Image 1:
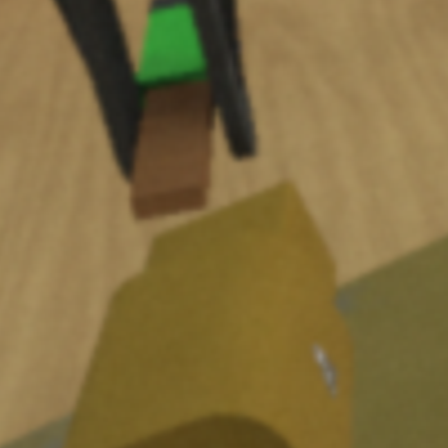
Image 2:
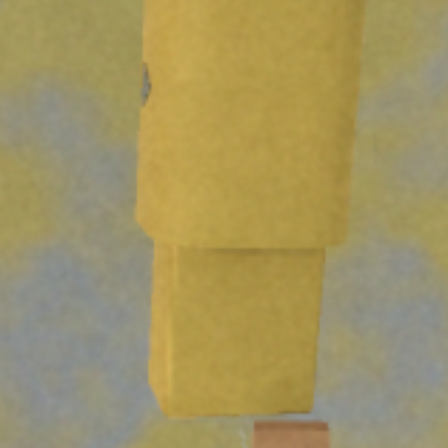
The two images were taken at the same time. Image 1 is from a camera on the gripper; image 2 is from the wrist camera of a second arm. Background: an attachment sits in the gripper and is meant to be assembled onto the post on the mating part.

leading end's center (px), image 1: (244, 253)
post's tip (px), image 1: (168, 203)
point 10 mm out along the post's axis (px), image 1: (162, 246)
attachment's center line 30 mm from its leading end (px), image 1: (218, 397)
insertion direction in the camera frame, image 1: [0.09, -0.32, 0.94]
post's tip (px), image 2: (290, 425)
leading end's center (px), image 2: (228, 398)
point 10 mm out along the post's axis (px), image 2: (292, 330)
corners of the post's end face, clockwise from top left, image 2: (253, 420), (327, 421), (329, 430), (253, 429)
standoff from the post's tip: 0.7 mm
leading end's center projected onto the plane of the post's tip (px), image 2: (228, 404)
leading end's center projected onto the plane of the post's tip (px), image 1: (244, 250)
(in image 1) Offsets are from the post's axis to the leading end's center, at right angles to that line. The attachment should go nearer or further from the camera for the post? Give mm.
Nearer, 4.4 mm.
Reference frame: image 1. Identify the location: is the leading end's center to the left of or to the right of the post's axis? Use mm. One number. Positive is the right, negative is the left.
8.0
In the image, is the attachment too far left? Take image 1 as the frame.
No
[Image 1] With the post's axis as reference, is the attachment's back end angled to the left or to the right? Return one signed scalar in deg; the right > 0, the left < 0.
-4
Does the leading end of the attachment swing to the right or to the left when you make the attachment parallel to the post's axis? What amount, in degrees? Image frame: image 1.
left, 4°
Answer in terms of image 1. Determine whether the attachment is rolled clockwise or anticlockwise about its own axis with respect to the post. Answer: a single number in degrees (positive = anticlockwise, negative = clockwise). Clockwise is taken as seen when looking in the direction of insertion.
14
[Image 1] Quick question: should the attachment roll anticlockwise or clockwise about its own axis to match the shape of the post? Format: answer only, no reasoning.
clockwise
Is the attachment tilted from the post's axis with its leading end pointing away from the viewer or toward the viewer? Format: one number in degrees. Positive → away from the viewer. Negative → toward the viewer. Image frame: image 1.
1
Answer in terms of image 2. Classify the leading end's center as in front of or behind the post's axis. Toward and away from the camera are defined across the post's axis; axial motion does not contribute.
behind
